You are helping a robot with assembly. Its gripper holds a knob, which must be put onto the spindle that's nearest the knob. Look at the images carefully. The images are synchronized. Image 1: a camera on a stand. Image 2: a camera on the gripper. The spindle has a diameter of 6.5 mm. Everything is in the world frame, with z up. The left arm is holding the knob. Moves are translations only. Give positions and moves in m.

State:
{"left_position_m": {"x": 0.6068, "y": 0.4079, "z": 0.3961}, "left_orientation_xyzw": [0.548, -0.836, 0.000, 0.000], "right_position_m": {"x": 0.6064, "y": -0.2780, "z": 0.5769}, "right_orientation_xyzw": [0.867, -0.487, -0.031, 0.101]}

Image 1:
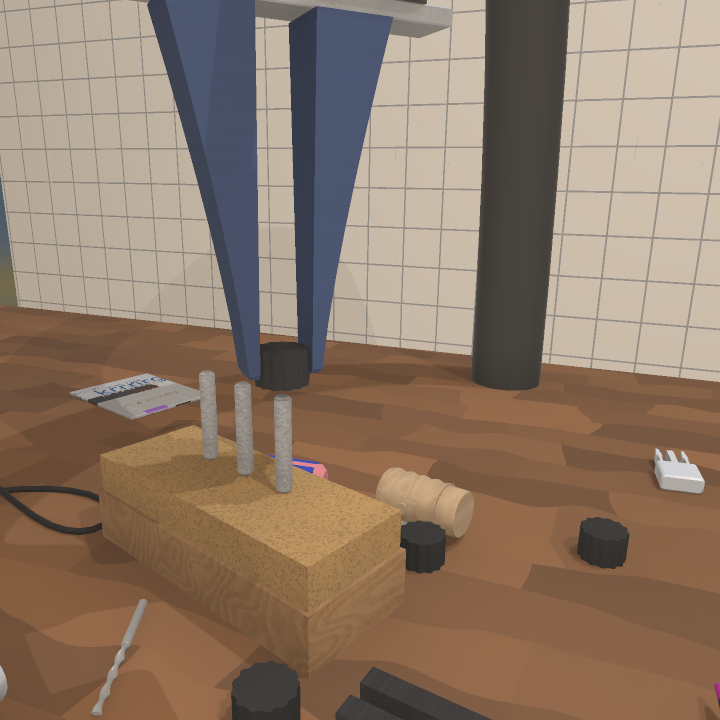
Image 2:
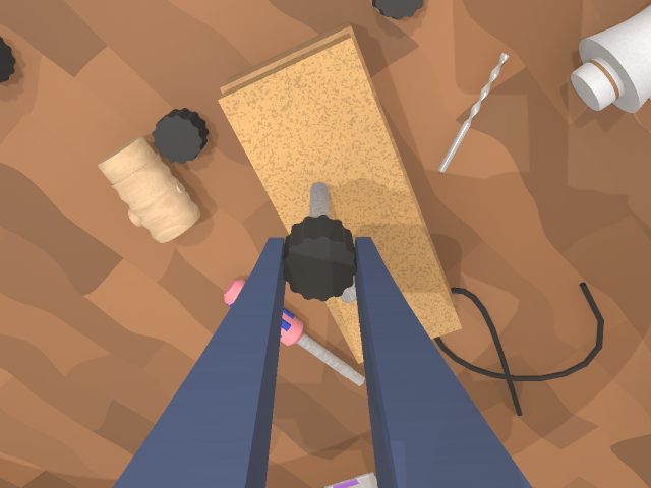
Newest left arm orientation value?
[0.548, -0.836, 0.000, 0.000]
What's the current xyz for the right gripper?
{"x": 0.6064, "y": -0.2780, "z": 0.5769}
